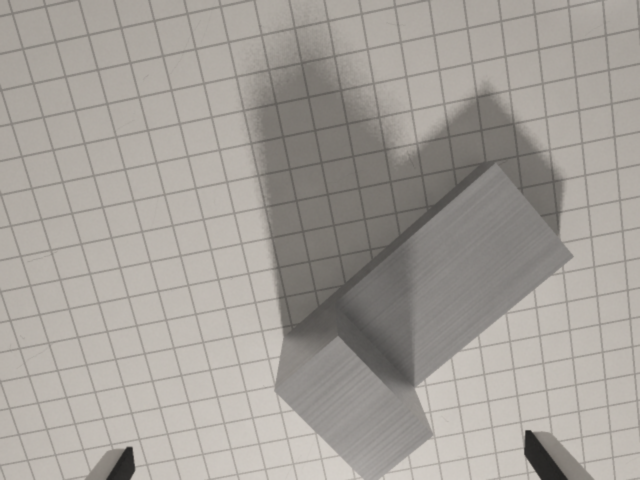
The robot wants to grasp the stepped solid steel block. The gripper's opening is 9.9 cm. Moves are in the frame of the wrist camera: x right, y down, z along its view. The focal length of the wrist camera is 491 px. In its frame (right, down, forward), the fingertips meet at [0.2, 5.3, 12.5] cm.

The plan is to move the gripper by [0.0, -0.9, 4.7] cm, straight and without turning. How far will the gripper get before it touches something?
All the way
